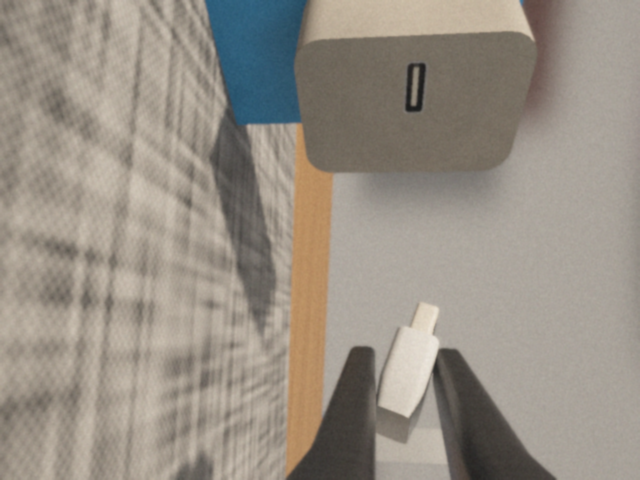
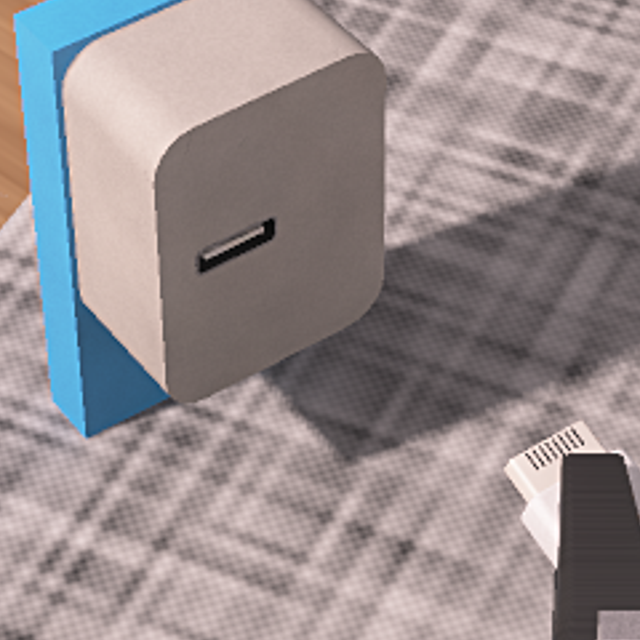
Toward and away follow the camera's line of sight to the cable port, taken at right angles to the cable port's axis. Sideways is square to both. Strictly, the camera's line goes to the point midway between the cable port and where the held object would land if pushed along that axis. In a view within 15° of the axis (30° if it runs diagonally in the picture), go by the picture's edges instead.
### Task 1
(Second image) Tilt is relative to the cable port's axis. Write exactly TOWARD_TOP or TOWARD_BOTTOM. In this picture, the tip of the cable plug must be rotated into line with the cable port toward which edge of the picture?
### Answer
TOWARD_BOTTOM
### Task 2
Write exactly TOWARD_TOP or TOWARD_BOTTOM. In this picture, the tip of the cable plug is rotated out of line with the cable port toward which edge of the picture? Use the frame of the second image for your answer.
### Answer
TOWARD_TOP
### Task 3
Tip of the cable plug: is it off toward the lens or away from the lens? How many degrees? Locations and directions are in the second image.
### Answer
Toward the lens, 17°
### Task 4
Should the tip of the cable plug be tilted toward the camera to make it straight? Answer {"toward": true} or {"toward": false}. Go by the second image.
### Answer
{"toward": false}
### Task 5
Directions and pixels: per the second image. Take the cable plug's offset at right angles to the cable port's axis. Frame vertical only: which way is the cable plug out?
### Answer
Toward the top
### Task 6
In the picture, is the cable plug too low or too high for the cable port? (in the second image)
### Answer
It's too high in the picture.
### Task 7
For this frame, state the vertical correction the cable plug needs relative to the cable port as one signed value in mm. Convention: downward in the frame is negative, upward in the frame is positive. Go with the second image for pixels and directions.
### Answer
-12.7 mm
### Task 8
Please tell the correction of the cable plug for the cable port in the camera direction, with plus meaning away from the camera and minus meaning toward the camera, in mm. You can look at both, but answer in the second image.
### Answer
-7.7 mm
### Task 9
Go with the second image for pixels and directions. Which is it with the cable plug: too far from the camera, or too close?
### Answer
Too far from the camera, 7.7 mm.
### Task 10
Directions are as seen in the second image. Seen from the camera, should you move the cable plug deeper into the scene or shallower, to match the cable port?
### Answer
Shallower
